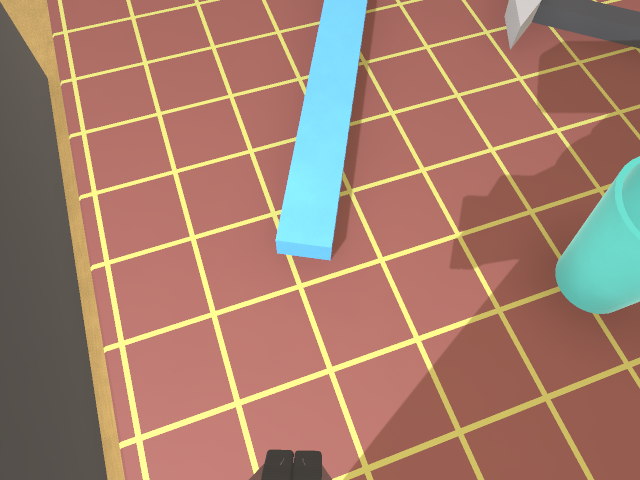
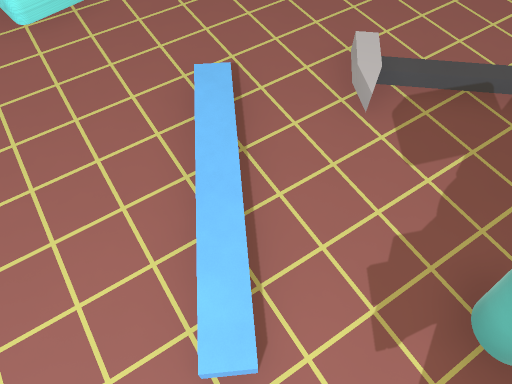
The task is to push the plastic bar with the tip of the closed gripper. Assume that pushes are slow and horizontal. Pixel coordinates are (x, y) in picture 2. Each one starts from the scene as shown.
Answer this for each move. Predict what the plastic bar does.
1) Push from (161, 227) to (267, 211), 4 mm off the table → It slides, and turns counterclockwise by about 25° (seen from above).
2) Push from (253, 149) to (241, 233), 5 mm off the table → It slides along with almost no turn.
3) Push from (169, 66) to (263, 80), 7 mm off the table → It slides, and turns clockwise by about 25° (seen from above).
